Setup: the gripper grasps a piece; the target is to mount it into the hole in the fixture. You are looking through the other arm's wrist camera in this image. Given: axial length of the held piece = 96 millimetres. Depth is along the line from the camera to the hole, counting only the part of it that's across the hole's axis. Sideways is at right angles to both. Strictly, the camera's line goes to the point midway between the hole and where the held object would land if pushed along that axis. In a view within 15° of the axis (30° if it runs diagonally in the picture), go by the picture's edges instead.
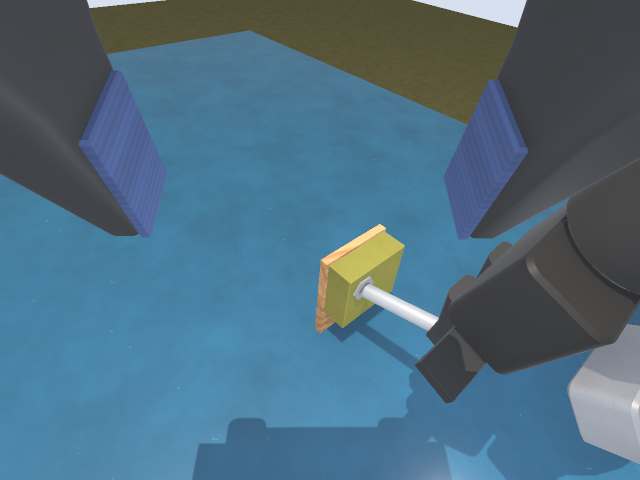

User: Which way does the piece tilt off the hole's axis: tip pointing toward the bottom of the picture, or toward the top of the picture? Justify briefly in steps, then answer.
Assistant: Tip at (366, 290)
30 mm back along its center line: (404, 310)
If it were straight, that would be at (401, 319)
The difference has a component of 9.4 px toward the top of the picture
At about 1.56 px/mm, that's 9.4 / 1.56 = 6.0 mm
Its back end leans asin(6.0 / 30) = 12° that way, so its tip points toward the bottom of the picture
Final answer: down
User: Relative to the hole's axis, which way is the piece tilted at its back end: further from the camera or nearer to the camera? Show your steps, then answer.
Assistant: If it were straight, the piece would be seen about 69° from end-on
It's seen about 63° from end-on
Its back end leans 69 - 63 = 6° nearer to the camera, so its tip points further from the camera
Final answer: nearer
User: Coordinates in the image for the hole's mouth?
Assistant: (364, 288)
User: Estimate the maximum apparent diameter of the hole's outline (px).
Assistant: 15
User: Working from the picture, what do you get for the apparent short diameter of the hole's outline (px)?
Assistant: 6
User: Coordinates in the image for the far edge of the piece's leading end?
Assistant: (369, 292)
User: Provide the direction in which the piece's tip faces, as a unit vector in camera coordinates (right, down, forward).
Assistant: [-0.73, -0.32, 0.60]
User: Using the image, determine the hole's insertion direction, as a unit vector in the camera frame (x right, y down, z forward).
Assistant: [-0.67, -0.53, 0.53]
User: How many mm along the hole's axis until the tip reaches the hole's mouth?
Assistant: 2.5 mm
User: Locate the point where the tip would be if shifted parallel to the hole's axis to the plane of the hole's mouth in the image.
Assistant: (364, 288)
